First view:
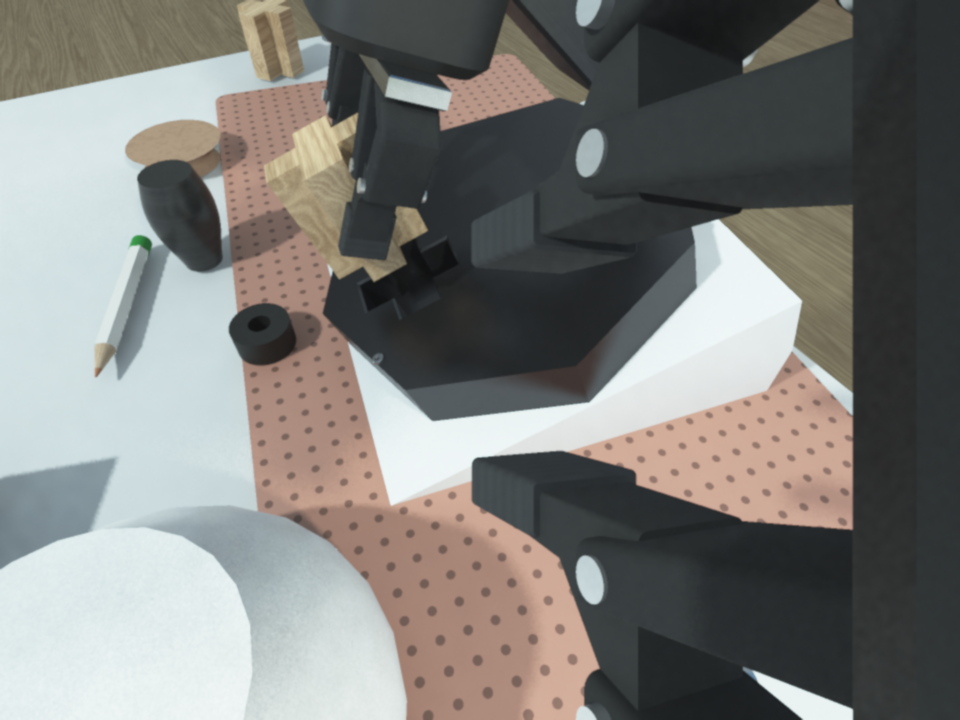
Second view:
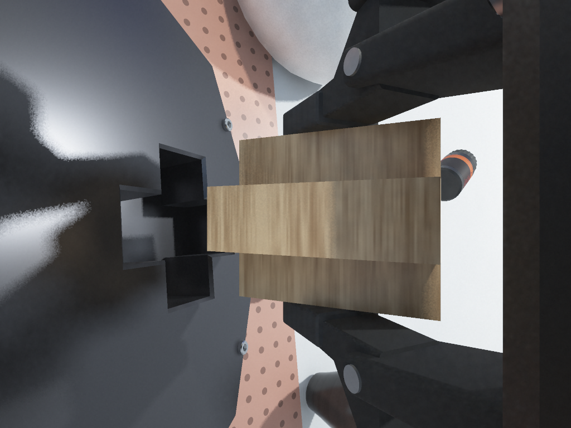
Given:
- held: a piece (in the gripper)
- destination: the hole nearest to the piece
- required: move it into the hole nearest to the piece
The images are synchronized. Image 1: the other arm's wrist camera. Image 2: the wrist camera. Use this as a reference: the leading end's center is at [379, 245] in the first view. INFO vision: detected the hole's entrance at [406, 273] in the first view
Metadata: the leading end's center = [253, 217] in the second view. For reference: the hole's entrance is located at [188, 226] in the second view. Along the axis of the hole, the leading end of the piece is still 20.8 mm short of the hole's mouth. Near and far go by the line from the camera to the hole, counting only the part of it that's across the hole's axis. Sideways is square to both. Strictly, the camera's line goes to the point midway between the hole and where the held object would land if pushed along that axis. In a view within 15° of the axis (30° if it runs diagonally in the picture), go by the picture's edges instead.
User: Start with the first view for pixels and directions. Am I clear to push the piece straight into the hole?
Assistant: No. Swing the piece's rear end 6° to the near side, pivoting on its leading end. Shift the piece 3 mm right. Then guide it straight in.

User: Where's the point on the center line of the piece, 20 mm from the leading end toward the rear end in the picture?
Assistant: [355, 207]

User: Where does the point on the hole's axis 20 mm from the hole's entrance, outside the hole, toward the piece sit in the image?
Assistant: [386, 242]

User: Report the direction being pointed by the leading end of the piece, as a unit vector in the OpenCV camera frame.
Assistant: [0.35, 0.60, 0.71]

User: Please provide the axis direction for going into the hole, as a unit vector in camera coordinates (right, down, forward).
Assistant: [0.33, 0.53, 0.78]

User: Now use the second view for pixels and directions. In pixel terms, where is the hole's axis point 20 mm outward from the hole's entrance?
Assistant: [245, 220]

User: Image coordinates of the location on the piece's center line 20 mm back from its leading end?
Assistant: [320, 218]

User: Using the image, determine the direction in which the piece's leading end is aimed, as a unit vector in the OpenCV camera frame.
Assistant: [-0.91, 0.00, 0.43]

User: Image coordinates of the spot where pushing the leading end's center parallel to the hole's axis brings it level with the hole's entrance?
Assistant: [195, 224]

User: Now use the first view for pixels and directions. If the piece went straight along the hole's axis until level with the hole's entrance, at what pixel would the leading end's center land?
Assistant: [401, 277]

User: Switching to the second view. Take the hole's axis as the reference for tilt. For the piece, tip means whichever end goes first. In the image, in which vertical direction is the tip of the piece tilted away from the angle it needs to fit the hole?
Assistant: Up

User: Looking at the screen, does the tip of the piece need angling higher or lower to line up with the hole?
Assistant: Lower

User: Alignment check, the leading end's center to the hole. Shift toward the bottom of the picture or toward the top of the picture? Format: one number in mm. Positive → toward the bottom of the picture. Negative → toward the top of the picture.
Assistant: 0

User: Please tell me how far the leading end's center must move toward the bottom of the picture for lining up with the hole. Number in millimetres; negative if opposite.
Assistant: 0
